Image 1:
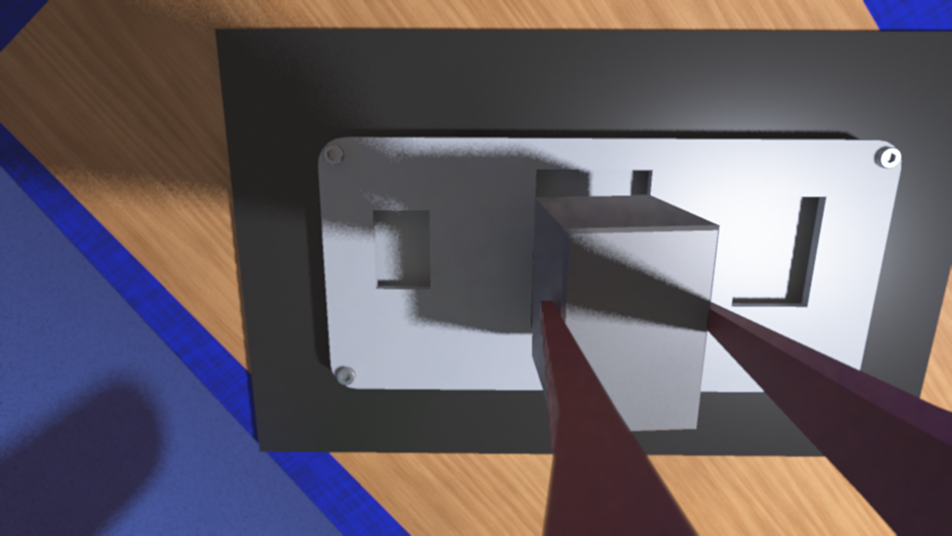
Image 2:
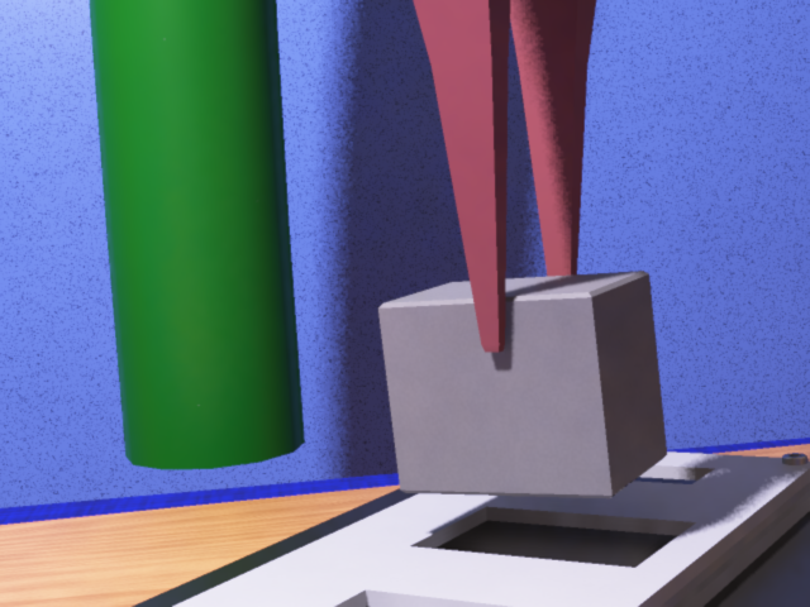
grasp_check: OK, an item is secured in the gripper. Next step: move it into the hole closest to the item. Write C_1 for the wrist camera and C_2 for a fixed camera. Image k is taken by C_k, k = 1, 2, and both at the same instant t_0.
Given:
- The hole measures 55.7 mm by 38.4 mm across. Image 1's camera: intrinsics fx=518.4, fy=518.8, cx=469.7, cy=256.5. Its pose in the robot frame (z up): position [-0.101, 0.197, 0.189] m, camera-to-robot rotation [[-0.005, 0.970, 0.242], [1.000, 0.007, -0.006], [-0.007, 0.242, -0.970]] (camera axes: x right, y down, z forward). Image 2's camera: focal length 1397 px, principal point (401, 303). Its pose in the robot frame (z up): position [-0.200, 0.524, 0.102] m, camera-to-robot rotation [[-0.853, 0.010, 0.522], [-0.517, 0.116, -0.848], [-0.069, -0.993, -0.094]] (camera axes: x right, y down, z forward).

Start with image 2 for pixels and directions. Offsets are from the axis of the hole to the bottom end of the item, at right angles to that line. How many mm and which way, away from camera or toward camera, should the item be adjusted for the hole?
5.1 mm toward the camera.
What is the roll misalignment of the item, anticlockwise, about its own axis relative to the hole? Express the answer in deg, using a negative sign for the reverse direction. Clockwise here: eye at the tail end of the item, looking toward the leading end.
1
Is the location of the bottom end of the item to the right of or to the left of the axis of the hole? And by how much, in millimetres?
Left, 3.5 mm
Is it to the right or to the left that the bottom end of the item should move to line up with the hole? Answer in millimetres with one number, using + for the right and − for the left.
3.5
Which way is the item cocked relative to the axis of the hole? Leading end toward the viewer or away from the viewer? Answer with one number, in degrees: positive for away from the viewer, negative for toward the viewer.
1
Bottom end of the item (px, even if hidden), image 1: (587, 277)
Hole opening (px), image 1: (589, 251)
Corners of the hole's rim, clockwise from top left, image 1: (536, 169), (652, 170), (638, 328), (530, 327)
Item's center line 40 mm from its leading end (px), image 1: (628, 327)
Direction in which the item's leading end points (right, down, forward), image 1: [-0.03, -0.27, 0.96]
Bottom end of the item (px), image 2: (535, 476)
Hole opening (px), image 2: (553, 534)
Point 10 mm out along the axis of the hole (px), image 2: (551, 492)
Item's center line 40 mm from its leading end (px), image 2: (516, 308)
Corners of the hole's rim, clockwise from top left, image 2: (408, 546), (486, 506), (697, 522), (635, 567)
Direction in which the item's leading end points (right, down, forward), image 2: [0.12, 0.99, 0.11]
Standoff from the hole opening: 12.8 mm
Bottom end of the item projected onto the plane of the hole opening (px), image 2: (538, 529)
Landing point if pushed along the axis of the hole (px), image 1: (579, 267)
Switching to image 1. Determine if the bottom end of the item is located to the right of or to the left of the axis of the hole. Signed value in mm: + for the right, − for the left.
-3.0
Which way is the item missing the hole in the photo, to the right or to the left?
It's missing it to the left.
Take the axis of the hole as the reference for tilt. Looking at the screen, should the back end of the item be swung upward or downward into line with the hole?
upward
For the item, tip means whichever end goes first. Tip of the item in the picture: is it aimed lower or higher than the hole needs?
higher
